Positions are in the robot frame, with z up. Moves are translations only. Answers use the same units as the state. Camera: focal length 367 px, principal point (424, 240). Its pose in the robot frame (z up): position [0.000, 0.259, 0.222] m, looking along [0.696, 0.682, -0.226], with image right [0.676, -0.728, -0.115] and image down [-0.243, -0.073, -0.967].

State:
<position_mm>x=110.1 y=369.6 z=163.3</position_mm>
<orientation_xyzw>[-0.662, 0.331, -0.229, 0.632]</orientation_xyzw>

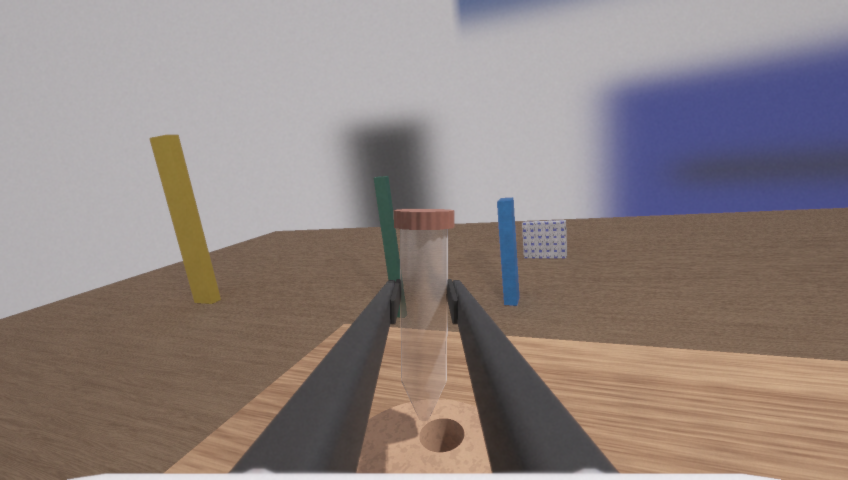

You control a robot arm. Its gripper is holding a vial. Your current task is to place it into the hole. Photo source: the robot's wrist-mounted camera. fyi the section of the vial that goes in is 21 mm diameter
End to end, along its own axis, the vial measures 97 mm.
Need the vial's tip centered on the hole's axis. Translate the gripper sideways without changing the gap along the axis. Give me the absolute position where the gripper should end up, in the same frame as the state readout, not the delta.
x=115.4 y=364.6 z=163.3
